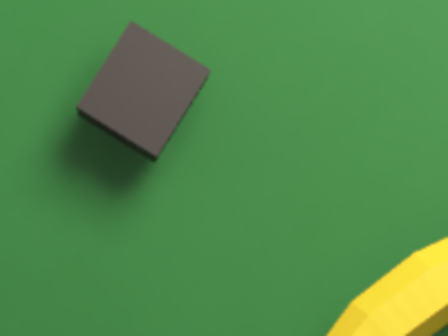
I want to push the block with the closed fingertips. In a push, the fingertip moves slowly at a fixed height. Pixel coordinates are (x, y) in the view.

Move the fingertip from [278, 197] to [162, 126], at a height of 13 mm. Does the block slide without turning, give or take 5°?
No.
